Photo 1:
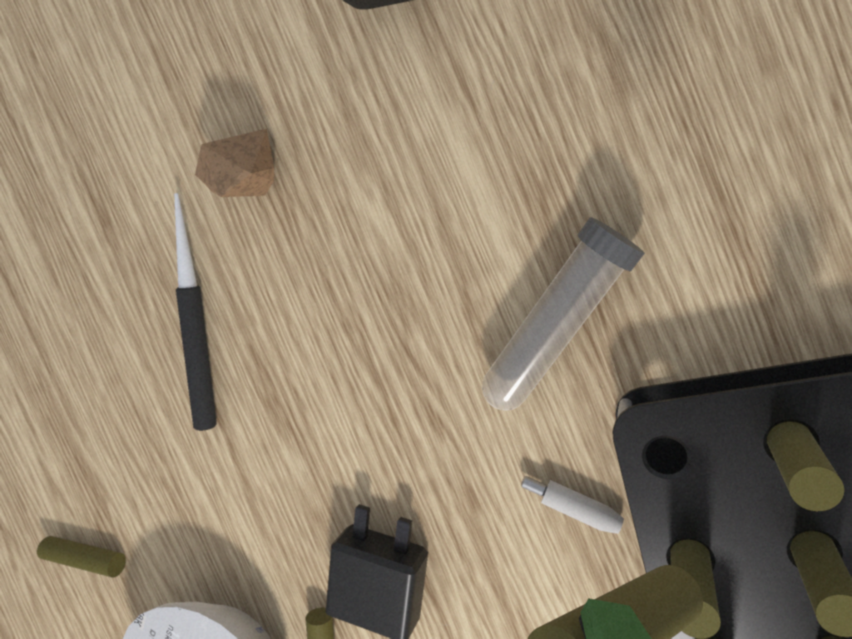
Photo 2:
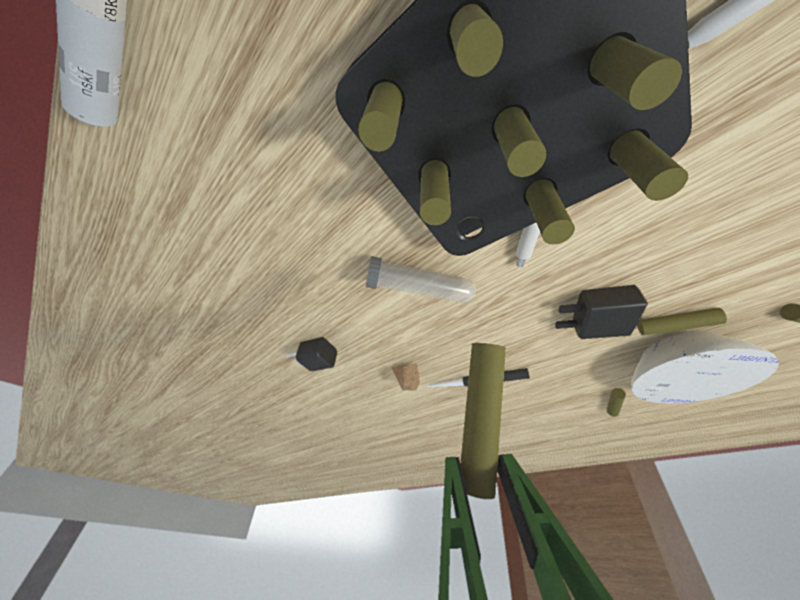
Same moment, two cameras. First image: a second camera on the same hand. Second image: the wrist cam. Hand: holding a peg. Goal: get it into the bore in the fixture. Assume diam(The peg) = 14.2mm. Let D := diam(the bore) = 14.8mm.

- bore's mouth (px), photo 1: (666, 457)
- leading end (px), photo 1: (673, 594)
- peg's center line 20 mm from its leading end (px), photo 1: (640, 615)
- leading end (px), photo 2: (488, 345)
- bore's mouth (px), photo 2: (470, 229)
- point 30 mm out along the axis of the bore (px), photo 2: (475, 261)
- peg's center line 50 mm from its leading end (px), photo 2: (478, 472)
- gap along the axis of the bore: 84.8 mm
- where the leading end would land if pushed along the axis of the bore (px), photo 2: (470, 229)
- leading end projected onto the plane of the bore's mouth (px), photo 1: (666, 457)
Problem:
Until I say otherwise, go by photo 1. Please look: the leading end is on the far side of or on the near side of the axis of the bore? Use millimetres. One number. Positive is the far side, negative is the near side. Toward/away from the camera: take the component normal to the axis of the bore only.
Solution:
+0.2
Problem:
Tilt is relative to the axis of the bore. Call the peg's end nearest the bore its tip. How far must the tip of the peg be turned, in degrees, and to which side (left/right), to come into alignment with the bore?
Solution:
21 degrees, left
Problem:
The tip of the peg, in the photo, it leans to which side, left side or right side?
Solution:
right
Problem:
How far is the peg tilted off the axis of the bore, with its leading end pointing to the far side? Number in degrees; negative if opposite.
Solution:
+19
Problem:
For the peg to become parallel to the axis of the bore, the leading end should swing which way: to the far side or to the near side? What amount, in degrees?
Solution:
near side, 19 degrees
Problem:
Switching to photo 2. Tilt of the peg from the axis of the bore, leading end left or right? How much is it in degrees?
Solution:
right, 13 degrees
